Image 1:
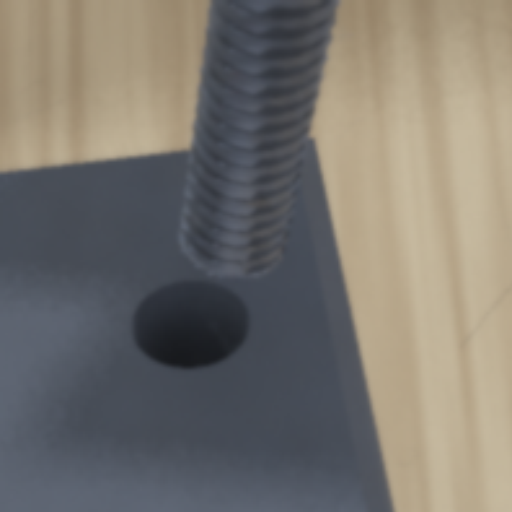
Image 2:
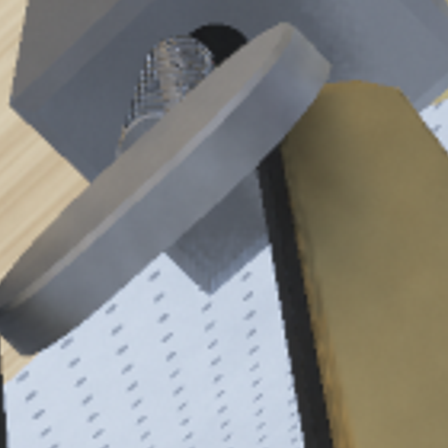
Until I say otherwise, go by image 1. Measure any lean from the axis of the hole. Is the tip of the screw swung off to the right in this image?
No.
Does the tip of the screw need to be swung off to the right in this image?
Yes.
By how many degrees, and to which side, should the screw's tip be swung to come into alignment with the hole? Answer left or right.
8 degrees, right
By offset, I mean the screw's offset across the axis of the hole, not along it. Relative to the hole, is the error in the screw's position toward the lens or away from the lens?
Away from the lens
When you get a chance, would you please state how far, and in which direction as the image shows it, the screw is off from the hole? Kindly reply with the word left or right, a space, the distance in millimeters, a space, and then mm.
right 1.6 mm
